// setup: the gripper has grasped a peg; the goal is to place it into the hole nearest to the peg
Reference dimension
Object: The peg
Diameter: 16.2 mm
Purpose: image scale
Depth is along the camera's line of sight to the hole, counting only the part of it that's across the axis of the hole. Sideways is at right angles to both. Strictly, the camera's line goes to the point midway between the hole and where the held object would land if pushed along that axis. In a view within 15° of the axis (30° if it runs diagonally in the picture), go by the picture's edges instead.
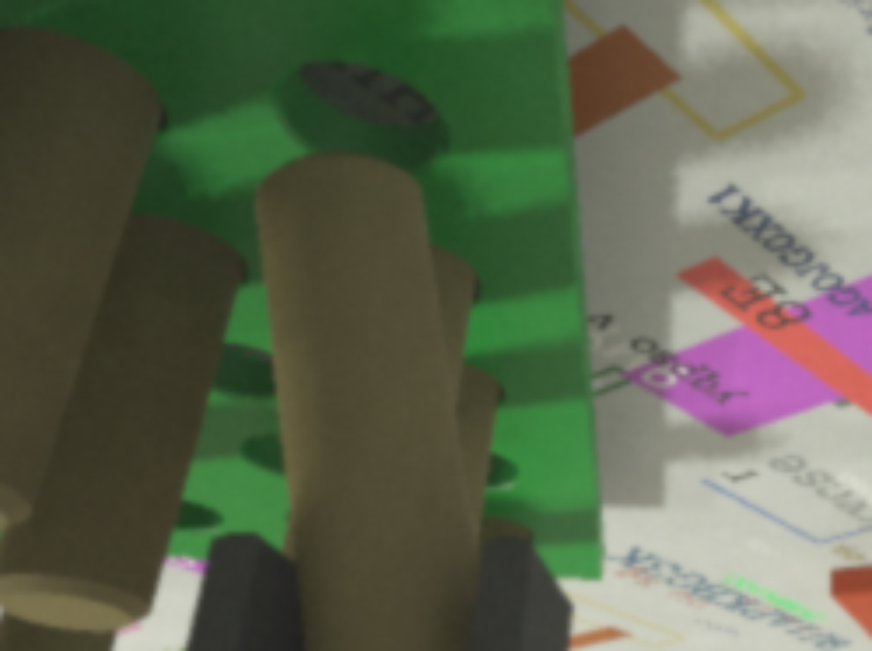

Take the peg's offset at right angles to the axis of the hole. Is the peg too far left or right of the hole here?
left
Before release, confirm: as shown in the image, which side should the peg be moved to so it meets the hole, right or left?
Right
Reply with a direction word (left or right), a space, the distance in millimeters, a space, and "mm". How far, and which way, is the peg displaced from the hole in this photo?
left 1 mm
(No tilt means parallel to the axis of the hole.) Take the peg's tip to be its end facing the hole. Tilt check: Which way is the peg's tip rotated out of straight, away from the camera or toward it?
The tip is rotated 2.5° toward the camera.
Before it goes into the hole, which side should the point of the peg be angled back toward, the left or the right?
It should be angled back toward the right.
